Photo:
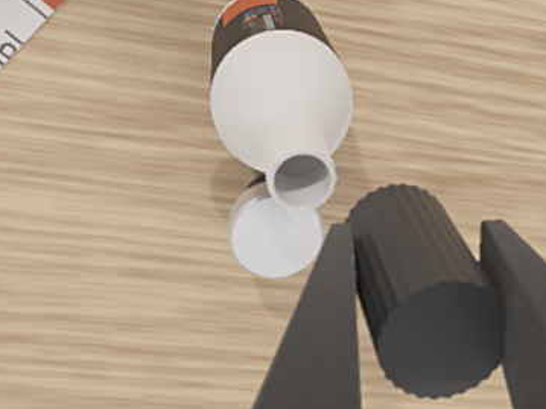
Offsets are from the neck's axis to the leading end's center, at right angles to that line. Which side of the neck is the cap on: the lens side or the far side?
the far side
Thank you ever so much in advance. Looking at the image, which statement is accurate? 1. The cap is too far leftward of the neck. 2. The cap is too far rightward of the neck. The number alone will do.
2
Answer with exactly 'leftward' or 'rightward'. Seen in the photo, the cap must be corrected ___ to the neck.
leftward
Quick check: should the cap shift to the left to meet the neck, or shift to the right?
It should shift to the left.
